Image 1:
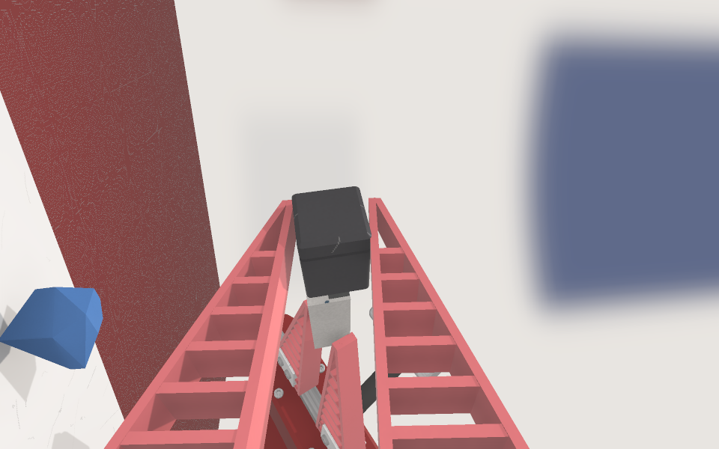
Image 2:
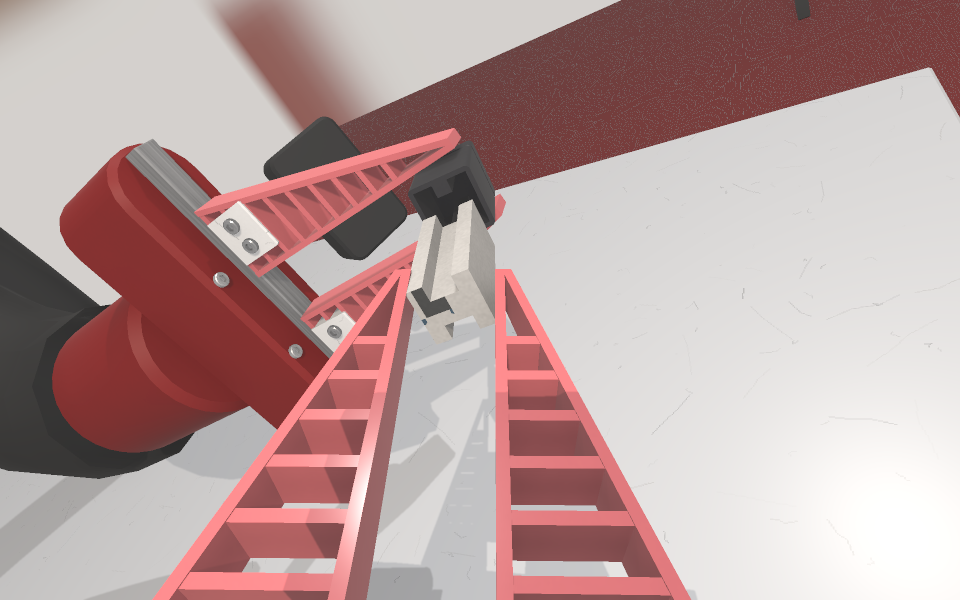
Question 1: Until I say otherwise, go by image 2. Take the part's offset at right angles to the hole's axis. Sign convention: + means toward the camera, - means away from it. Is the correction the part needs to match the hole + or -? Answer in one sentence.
The correction is +.
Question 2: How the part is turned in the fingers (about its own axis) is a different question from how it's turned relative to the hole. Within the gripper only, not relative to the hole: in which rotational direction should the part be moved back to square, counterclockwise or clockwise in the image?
Clockwise
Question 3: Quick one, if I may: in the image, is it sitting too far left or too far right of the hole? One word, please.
right
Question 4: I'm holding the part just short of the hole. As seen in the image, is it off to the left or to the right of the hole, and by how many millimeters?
To the right, 2.7 mm
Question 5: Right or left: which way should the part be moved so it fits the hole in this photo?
left
